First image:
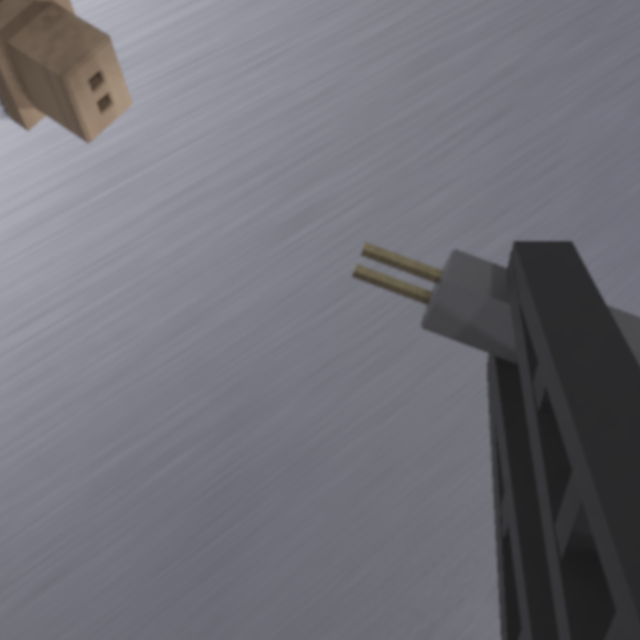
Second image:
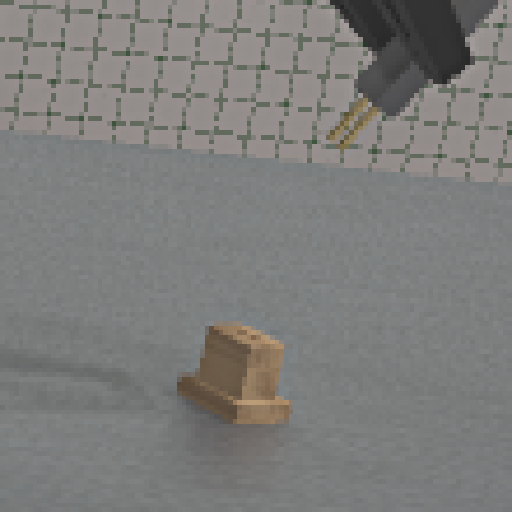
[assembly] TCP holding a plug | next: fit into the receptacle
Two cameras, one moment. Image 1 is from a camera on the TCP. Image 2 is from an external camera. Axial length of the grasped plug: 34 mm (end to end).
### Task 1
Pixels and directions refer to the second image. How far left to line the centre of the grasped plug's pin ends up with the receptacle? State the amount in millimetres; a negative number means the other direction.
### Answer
7
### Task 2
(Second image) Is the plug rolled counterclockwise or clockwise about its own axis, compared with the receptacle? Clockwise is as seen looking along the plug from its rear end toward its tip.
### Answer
clockwise
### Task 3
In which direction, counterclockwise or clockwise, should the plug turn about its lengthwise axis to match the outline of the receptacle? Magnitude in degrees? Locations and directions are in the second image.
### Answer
counterclockwise, 14°
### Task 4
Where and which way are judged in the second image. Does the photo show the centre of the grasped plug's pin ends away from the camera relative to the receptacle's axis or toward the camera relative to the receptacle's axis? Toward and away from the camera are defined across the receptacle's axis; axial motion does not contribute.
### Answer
toward
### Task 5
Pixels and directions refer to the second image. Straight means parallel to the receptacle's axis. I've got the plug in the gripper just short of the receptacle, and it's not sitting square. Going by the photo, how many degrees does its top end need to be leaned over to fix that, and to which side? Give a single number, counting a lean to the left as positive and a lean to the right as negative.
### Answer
29°
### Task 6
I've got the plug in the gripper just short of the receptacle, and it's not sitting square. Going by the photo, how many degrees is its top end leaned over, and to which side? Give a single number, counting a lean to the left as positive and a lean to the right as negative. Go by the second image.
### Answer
-29°
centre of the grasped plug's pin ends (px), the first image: (358, 259)
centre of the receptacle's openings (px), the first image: (101, 92)
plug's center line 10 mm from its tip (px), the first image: (450, 293)
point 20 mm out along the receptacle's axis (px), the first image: (234, 177)
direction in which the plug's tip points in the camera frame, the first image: [-0.94, -0.35, 0.03]
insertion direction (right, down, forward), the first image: [-0.72, -0.52, 0.46]
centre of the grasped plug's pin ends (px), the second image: (334, 144)
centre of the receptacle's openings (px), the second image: (246, 334)
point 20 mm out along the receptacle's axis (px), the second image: (272, 213)
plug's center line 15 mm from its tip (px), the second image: (402, 68)
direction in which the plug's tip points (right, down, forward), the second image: [-0.59, 0.74, 0.31]
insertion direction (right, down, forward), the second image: [-0.13, 0.95, 0.27]
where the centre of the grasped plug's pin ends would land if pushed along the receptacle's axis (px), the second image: (290, 347)
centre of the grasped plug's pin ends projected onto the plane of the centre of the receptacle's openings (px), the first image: (135, 117)
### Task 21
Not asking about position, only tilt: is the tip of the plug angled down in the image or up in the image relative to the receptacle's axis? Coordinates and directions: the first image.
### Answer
down
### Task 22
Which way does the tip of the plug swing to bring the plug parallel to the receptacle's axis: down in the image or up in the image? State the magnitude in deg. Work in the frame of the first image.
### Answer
up, 12°
